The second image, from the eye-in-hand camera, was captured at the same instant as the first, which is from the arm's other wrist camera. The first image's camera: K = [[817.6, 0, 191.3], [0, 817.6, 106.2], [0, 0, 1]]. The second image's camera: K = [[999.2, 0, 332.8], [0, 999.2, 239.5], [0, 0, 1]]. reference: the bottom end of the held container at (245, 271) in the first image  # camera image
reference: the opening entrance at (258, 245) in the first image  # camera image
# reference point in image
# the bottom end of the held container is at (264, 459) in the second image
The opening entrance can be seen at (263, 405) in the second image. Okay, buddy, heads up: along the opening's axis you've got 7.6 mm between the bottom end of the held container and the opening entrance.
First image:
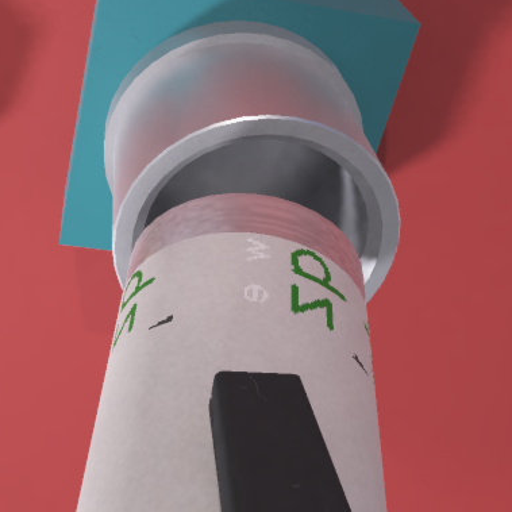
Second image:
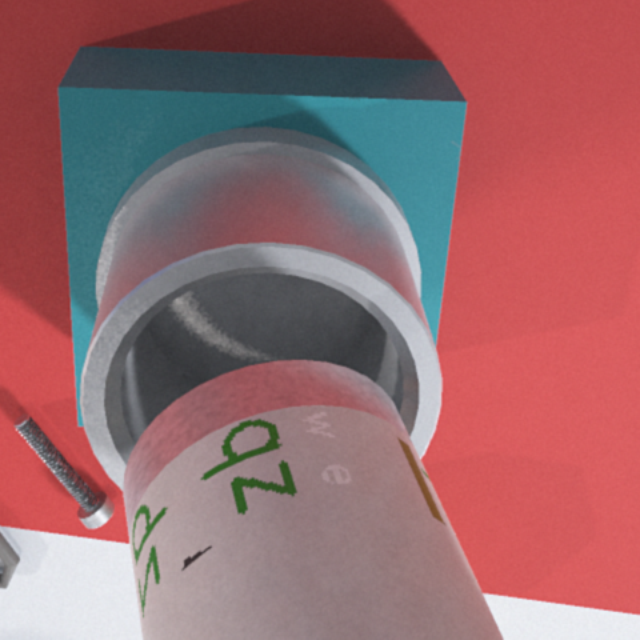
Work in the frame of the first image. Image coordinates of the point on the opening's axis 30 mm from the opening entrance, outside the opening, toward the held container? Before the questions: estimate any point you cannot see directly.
(290, 371)

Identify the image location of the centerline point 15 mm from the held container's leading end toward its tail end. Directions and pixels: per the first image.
(241, 345)

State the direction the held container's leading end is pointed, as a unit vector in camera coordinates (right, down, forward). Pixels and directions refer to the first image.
[0.10, -0.59, 0.80]

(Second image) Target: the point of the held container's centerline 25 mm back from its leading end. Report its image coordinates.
(311, 616)

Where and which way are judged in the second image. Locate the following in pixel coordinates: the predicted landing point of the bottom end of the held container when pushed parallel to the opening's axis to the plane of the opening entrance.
(263, 425)

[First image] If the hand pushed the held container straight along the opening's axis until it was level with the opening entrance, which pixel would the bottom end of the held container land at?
(239, 243)

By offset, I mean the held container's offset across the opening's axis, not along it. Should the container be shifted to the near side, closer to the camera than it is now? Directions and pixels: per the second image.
Yes

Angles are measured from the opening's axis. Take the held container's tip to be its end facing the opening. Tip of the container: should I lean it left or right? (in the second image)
Right.

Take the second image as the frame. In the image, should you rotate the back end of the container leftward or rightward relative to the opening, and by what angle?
Leftward, 11°

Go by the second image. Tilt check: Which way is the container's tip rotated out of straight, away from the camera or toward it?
The tip is rotated 8° toward the camera.

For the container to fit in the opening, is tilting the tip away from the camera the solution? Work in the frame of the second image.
Yes

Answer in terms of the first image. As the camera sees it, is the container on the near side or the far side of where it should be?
the near side

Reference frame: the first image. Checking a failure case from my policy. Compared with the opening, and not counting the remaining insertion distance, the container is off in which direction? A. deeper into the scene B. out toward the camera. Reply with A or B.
B

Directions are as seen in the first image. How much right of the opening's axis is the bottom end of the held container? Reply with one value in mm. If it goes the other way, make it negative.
-3.1

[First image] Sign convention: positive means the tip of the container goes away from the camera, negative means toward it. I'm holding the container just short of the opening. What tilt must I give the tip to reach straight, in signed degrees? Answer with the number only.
8

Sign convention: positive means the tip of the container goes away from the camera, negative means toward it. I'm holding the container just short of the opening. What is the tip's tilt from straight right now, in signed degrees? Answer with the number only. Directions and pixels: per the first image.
-8
